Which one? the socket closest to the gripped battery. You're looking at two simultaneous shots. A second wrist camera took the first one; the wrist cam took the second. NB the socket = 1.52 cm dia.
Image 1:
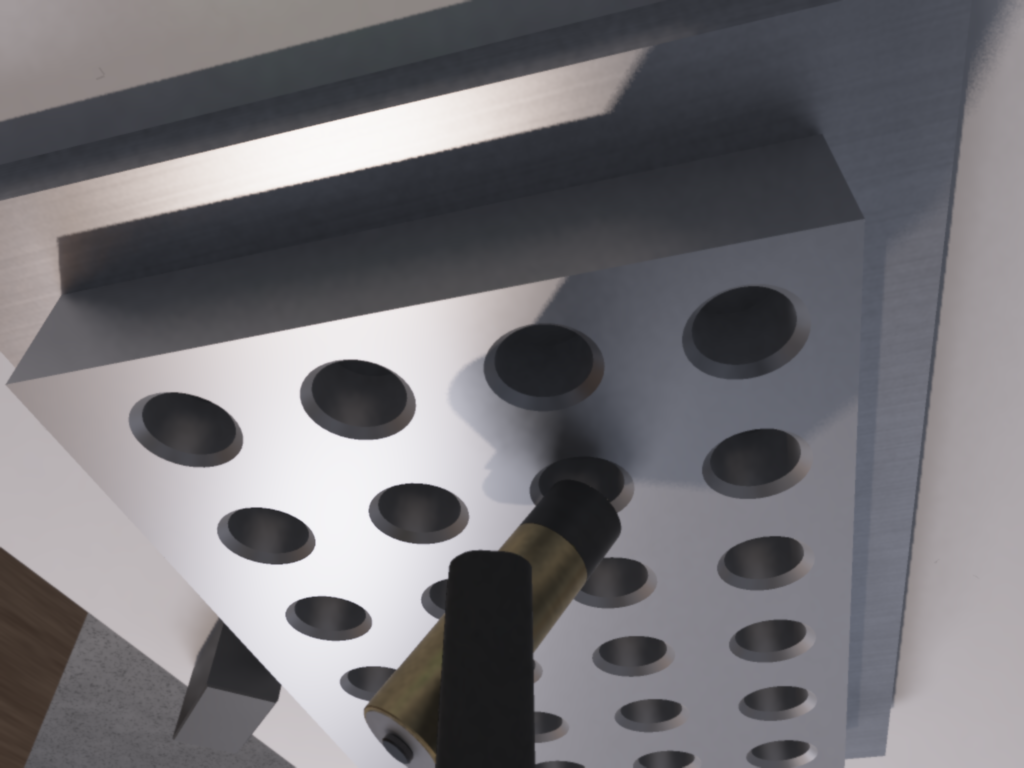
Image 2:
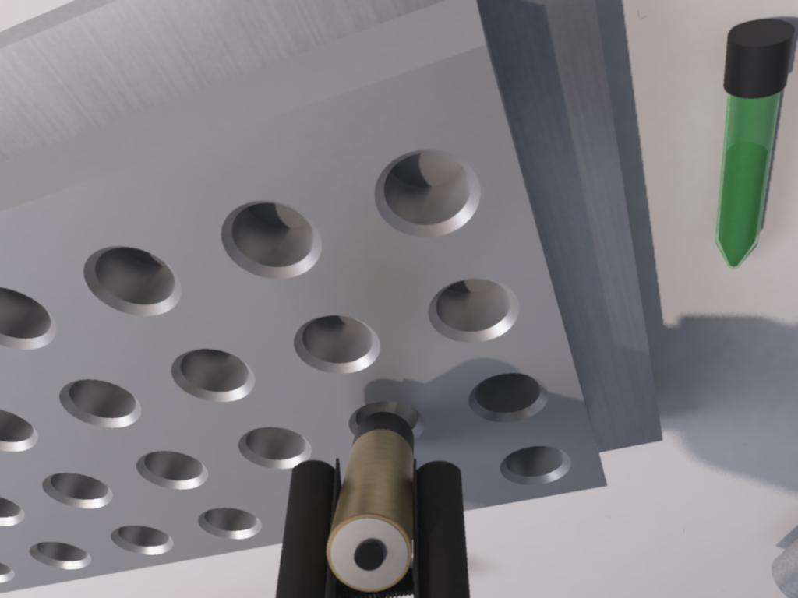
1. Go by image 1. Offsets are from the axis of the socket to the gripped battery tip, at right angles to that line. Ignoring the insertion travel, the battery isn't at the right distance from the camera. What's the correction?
Bring it closer to the camera.
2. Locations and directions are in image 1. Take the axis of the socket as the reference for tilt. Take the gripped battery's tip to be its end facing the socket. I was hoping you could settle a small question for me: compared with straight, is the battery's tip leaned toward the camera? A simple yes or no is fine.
No
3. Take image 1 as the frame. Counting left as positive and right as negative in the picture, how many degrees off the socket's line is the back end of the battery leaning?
33.2°
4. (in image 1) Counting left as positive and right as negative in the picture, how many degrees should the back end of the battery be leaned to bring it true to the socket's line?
-33.2°
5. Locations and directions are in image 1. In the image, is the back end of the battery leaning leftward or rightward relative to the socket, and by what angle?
Leftward, 33.2°
